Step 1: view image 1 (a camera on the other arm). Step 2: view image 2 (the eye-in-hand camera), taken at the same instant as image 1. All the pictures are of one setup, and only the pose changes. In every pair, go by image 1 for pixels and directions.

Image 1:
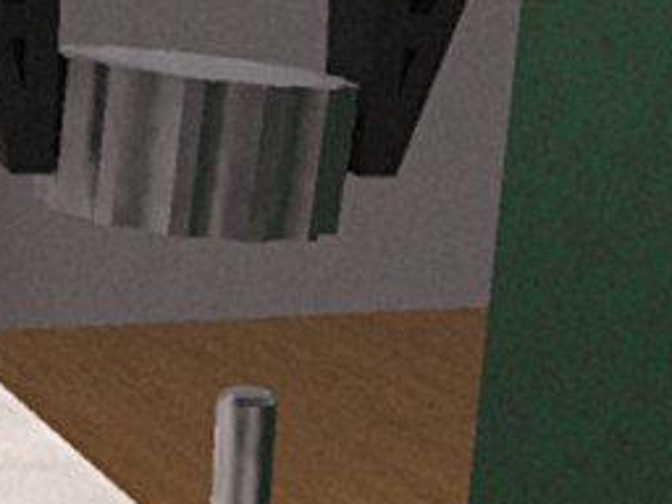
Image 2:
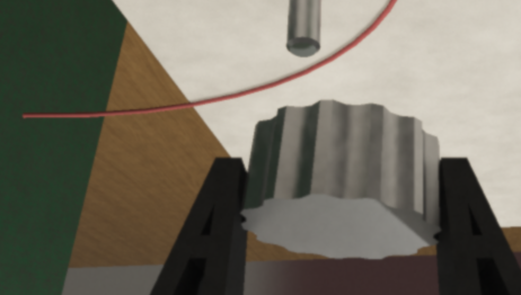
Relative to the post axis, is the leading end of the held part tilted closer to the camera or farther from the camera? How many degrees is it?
0°
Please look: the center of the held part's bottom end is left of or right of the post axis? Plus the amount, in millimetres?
7.6 mm left
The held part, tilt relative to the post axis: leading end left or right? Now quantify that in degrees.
4° left
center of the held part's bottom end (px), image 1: (185, 211)
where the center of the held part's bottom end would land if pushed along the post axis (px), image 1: (176, 392)
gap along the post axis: 19.2 mm

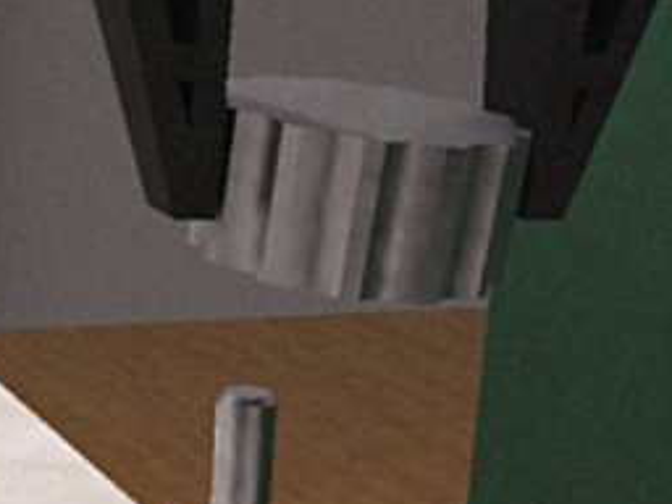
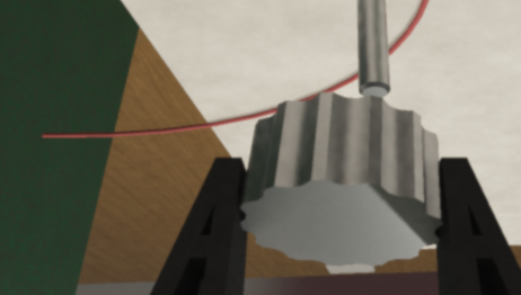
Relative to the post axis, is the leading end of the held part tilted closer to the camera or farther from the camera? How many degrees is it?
4° farther
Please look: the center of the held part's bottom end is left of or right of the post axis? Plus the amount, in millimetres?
8.7 mm right
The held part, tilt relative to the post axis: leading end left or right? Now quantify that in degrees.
5° left
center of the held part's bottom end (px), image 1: (342, 255)
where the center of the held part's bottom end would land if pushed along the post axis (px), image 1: (330, 415)
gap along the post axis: 16.5 mm

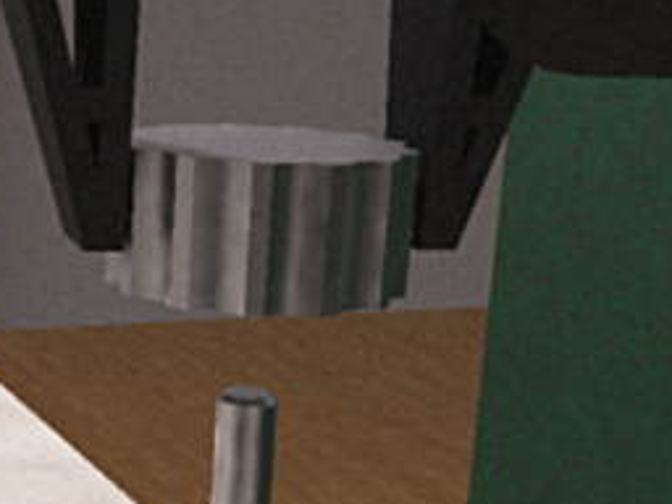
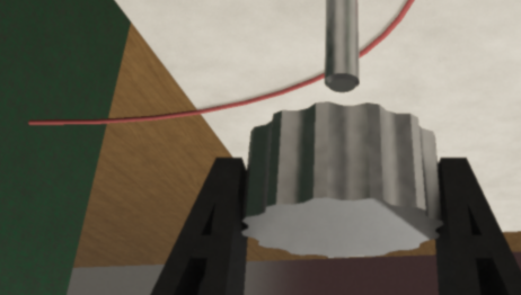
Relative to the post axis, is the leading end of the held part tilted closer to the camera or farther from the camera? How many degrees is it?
0°
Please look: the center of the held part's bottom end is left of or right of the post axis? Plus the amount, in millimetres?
0.0 mm
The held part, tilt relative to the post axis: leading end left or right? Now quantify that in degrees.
0°
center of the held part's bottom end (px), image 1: (254, 283)
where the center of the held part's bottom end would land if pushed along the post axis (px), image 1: (248, 392)
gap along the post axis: 11.7 mm

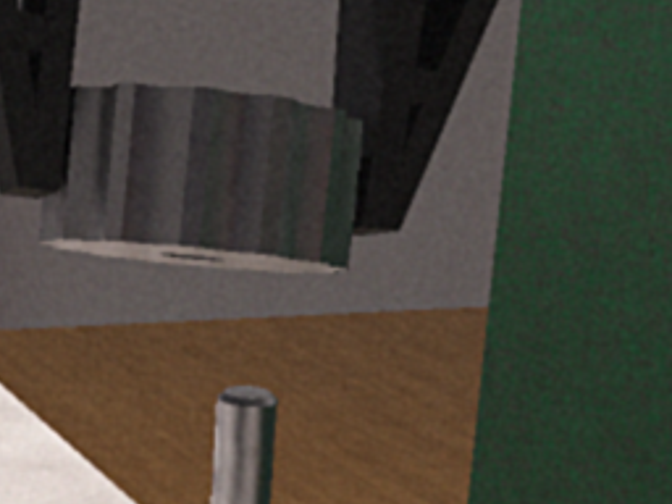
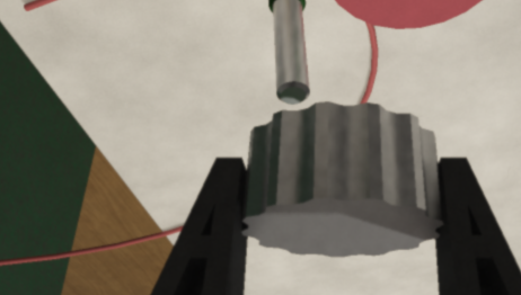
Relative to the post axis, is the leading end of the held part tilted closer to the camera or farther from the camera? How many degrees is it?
14° closer
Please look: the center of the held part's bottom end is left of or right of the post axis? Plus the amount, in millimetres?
6.5 mm left
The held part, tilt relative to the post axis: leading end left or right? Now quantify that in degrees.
2° left
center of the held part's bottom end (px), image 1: (193, 257)
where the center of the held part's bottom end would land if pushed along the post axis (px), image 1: (185, 401)
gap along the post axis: 15.1 mm

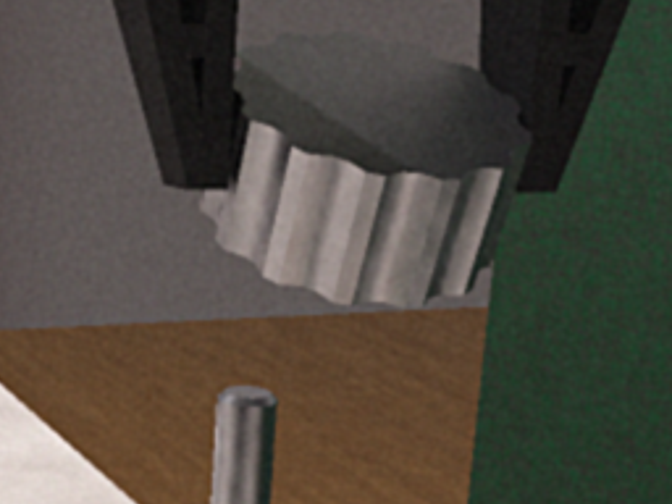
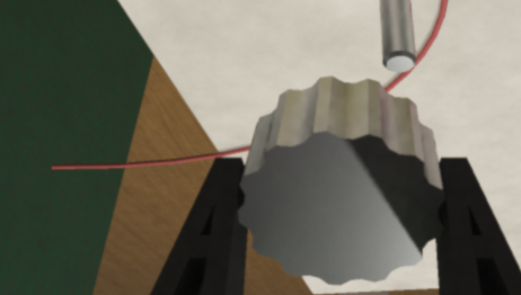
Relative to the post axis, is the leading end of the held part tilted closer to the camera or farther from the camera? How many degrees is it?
20° farther
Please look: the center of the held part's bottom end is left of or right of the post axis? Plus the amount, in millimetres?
9.2 mm right
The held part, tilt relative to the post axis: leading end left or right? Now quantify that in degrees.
8° left
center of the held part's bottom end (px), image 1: (346, 225)
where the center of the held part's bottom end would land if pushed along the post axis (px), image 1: (334, 384)
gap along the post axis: 17.4 mm

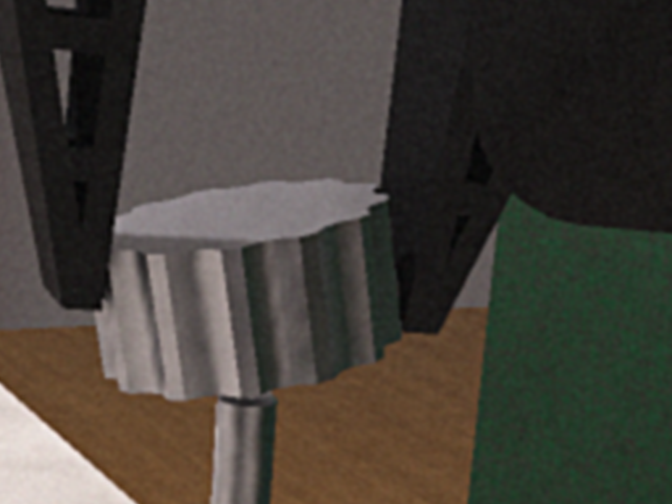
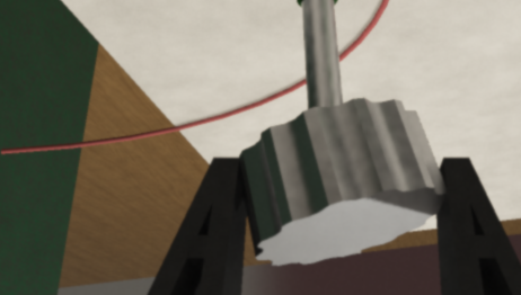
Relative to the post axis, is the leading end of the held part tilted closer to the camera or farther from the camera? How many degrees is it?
3° farther
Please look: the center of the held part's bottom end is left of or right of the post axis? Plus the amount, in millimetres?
0.1 mm right
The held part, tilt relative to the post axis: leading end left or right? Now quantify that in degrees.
11° right
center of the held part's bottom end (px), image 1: (252, 351)
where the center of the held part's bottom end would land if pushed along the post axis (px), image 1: (249, 395)
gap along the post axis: 4.8 mm
